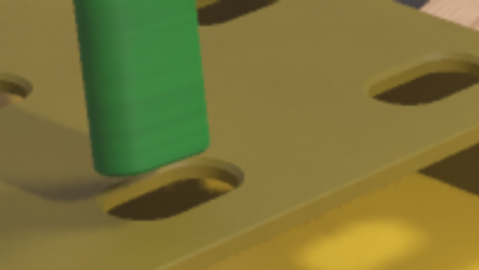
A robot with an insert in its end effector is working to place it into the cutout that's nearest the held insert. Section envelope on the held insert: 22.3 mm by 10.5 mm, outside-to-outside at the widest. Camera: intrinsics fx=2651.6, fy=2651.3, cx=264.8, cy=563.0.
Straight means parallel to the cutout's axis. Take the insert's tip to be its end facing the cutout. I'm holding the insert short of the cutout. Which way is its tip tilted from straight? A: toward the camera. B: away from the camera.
A
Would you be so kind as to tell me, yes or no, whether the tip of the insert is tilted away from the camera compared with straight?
No
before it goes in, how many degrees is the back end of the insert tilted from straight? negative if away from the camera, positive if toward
-11°
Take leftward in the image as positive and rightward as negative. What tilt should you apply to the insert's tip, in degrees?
5°
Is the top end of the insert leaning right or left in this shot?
Left.
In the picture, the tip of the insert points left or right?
right
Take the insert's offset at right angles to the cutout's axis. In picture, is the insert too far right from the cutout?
No
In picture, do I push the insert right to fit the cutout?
Yes
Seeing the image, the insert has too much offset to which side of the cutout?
The left
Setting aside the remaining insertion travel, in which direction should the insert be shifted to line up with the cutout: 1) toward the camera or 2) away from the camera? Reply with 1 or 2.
2
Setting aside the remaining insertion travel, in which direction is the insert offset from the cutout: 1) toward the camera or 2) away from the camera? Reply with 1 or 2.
1
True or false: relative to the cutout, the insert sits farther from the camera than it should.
False
